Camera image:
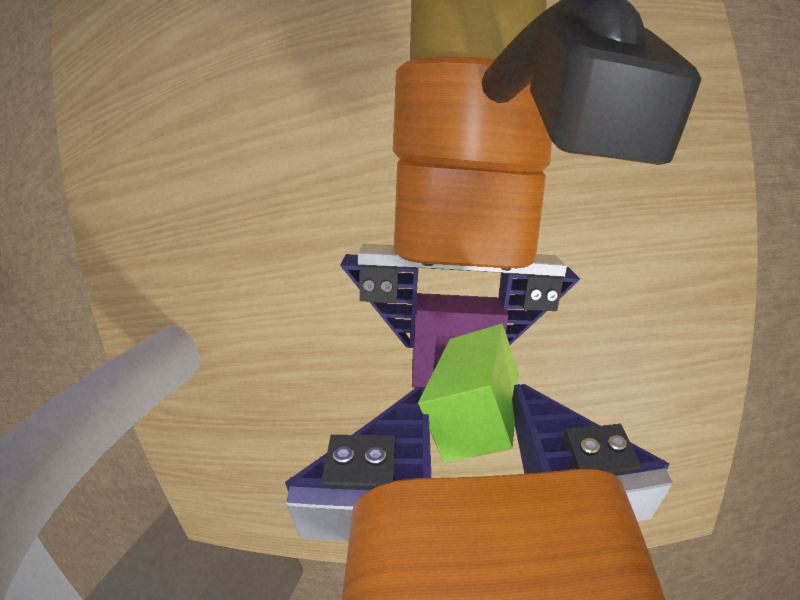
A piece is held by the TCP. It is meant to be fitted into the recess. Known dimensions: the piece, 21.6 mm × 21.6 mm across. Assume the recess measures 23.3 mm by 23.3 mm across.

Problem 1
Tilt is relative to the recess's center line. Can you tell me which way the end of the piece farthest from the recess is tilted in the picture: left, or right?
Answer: Left

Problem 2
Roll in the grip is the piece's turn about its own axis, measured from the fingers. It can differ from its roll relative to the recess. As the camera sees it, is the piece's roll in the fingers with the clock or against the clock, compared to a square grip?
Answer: against the clock

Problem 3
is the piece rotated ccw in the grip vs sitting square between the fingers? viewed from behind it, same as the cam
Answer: yes

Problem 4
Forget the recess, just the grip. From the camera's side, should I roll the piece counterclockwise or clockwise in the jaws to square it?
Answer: clockwise

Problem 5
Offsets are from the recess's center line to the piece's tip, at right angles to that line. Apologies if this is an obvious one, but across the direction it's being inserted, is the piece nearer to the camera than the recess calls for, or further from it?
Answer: nearer

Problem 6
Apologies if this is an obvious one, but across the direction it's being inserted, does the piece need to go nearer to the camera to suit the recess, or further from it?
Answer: further

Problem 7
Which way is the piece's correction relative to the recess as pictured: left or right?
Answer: Left

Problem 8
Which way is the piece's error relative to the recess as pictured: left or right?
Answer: Right

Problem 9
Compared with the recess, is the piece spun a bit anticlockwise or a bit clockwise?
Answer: anticlockwise

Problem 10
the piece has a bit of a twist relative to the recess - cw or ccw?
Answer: ccw

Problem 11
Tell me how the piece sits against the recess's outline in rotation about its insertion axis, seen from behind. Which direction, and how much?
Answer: Counterclockwise, 25 degrees

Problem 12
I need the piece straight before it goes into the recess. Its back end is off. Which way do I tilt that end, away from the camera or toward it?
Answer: Away from the camera.

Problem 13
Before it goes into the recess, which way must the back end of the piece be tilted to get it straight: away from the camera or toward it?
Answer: The back end must be tilted 6° away from the camera.
